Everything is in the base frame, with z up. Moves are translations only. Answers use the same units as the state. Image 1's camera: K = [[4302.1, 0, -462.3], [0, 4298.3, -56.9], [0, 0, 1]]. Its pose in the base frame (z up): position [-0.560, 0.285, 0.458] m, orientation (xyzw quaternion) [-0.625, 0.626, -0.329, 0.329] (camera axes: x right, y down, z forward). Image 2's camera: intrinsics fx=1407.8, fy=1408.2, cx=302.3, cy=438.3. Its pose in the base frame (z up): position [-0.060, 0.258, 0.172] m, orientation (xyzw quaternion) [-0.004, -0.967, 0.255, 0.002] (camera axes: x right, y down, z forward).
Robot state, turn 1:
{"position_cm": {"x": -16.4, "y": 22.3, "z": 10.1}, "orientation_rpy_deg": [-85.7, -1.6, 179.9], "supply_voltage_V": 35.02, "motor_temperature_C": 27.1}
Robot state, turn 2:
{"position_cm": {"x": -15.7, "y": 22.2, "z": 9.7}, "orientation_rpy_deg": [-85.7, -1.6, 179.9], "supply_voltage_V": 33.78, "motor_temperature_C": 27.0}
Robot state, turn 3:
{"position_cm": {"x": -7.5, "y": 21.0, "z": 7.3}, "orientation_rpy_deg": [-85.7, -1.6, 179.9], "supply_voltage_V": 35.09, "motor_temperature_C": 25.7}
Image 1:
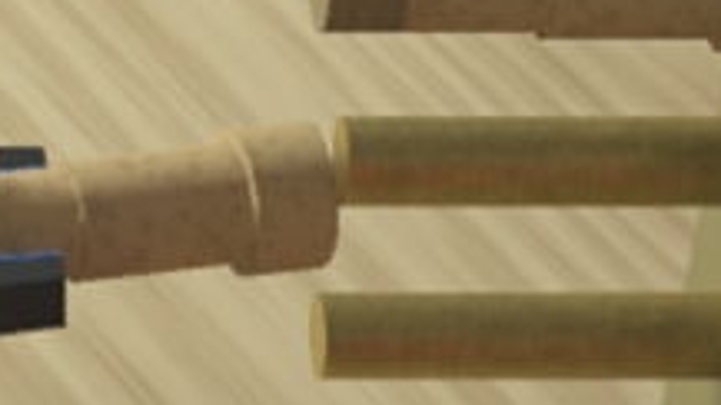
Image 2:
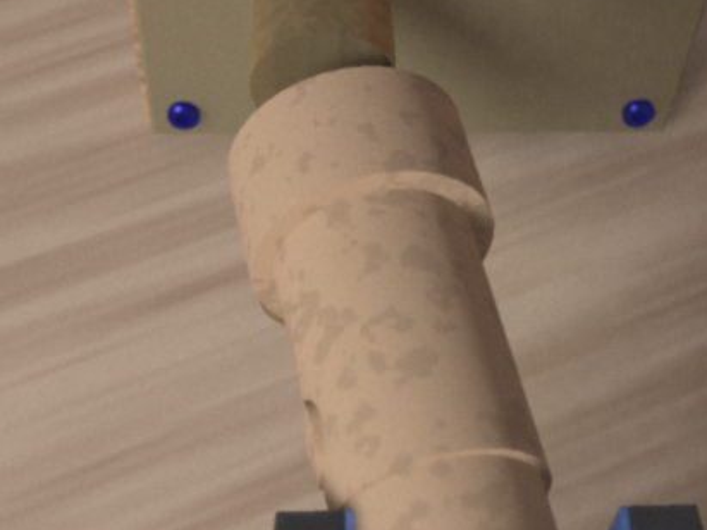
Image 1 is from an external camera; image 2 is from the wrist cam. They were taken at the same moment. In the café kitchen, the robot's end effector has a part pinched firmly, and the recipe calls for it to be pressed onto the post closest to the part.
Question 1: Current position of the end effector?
{"x": -7.5, "y": 21.0, "z": 7.3}
